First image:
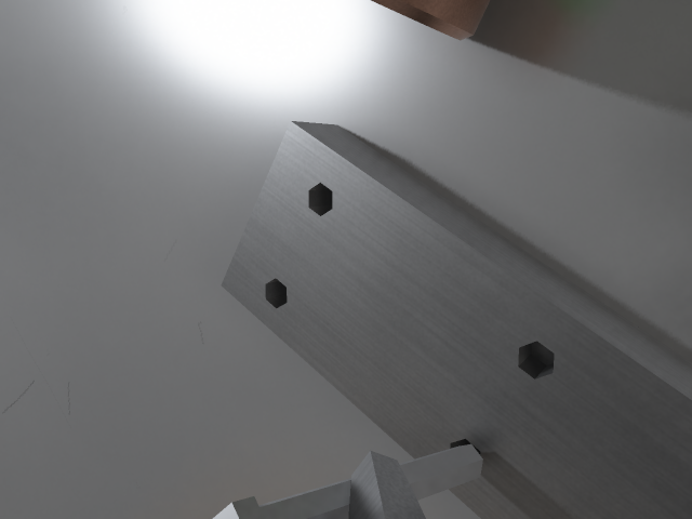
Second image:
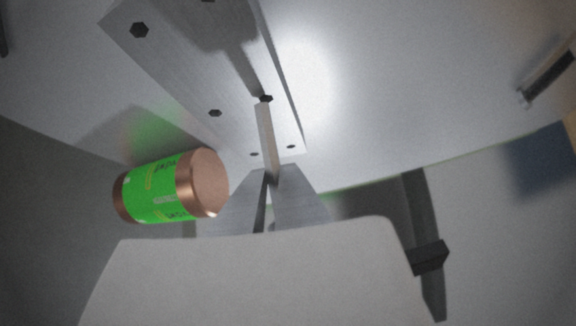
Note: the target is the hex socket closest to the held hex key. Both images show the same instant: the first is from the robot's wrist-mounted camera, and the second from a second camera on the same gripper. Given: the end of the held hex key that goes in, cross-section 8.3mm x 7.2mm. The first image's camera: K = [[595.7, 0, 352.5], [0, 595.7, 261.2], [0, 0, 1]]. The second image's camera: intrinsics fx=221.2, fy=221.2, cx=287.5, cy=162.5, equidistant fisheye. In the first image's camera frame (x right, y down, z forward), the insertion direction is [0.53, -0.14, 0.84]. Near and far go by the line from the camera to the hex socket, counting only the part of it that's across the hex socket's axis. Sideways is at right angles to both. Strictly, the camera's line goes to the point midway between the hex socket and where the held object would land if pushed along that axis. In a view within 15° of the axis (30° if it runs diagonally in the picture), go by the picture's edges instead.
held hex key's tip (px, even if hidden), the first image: [469, 461]
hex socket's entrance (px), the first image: [464, 455]
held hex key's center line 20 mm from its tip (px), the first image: [410, 480]
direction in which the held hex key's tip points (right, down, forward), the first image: [0.73, 0.03, 0.68]
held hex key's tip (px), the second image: [261, 104]
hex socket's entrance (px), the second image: [266, 98]
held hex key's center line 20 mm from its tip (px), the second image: [268, 142]
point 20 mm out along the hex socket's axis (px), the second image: [269, 132]
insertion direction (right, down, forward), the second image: [-0.12, -0.93, 0.35]
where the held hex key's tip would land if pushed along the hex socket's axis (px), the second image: [260, 98]
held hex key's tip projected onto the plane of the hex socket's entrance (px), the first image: [476, 454]
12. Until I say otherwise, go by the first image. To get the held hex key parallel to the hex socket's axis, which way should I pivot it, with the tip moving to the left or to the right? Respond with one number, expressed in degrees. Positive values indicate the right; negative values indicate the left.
-18
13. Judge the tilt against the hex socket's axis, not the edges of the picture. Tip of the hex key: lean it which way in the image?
Left
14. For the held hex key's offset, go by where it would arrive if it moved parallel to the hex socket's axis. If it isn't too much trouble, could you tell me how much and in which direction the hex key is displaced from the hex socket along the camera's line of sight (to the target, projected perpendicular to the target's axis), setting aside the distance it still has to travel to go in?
2.4 mm toward the camera
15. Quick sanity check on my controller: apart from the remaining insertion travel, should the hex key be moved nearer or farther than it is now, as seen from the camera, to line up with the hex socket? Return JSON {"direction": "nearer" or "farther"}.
{"direction": "farther"}
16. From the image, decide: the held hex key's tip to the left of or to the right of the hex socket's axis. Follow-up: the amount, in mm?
1.6 mm right
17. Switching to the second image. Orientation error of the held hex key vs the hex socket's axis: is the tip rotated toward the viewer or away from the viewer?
toward
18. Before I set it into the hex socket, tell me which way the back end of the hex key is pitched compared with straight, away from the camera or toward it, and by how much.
Away from the camera by 17°
